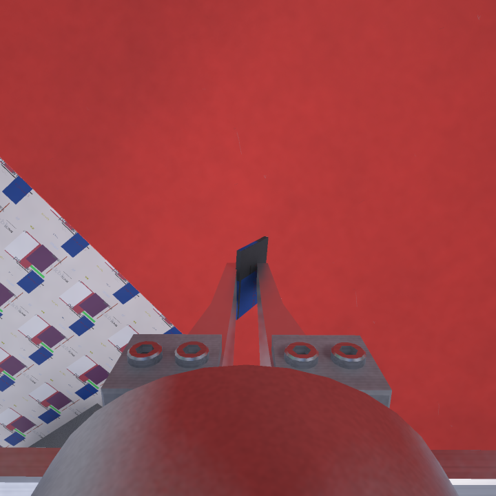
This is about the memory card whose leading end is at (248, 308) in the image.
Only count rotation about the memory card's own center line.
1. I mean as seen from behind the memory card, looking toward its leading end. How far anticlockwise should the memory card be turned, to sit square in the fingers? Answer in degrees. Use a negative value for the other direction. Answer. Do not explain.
30
